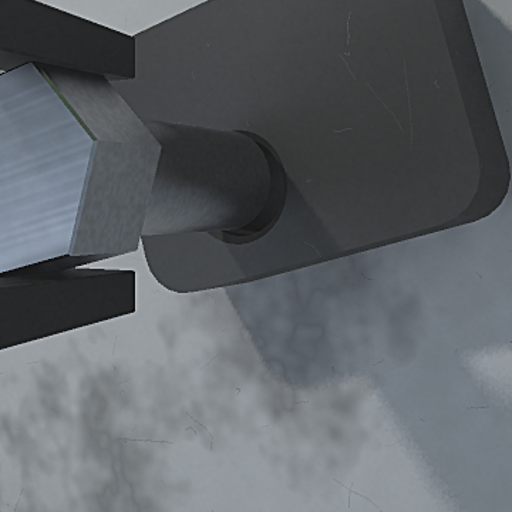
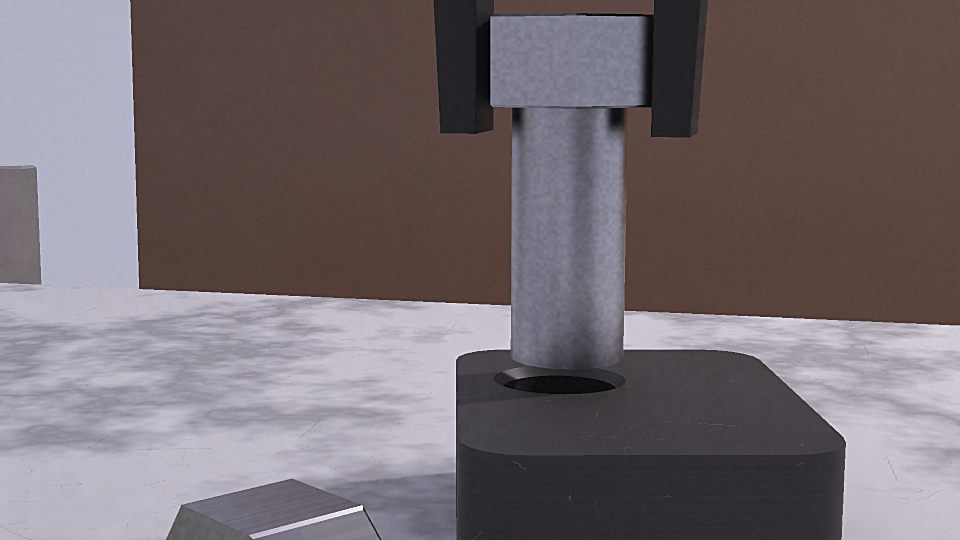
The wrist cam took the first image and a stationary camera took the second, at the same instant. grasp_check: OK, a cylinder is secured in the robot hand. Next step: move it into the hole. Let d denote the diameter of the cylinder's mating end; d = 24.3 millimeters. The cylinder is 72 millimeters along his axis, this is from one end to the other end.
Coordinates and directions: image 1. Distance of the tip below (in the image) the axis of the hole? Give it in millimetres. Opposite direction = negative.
-1.6
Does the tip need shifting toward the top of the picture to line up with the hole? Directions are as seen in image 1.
No
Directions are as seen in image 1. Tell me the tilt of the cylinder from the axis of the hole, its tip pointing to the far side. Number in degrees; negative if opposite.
+1
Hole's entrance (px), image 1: (236, 187)
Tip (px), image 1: (226, 180)
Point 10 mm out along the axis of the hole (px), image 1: (214, 186)
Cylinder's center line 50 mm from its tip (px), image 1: (94, 175)
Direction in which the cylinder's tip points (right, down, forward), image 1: [0.47, 0.00, 0.88]
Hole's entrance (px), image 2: (559, 378)
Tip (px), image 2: (566, 356)
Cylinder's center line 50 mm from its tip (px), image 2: (569, 124)
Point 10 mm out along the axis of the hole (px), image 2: (560, 333)
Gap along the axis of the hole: 5.1 mm
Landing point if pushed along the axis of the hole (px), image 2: (566, 379)
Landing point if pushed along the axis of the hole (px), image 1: (236, 180)
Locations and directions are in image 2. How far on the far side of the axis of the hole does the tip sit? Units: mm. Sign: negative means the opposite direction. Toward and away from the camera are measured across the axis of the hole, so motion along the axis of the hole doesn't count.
-0.5
